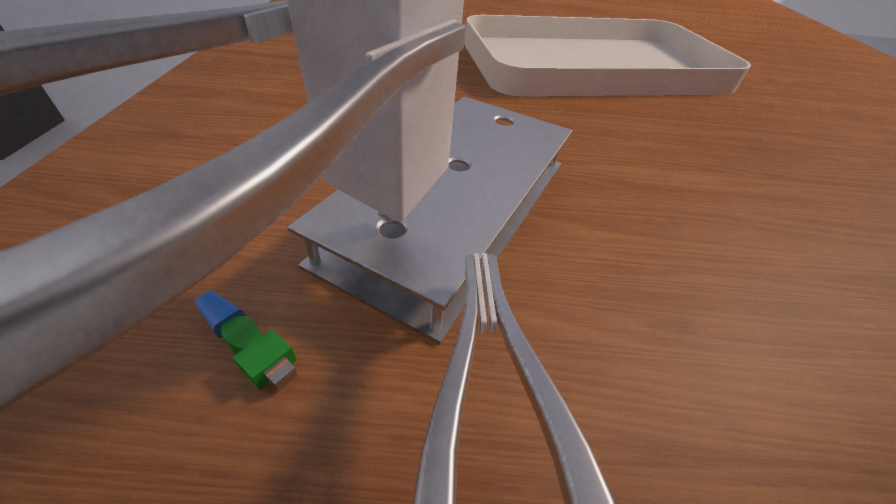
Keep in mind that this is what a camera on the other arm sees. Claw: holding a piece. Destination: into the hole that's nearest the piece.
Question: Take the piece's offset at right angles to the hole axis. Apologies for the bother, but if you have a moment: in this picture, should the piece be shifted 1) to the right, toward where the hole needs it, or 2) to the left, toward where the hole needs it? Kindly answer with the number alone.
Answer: 1
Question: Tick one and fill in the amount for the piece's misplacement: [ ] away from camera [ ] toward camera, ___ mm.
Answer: Away from camera, 1.5 mm
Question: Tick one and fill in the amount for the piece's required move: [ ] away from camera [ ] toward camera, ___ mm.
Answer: Toward camera, 1.5 mm
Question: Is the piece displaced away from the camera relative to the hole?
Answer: Yes
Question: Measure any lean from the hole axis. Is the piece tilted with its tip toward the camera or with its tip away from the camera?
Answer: It's tilted 12° with its tip away from the camera.
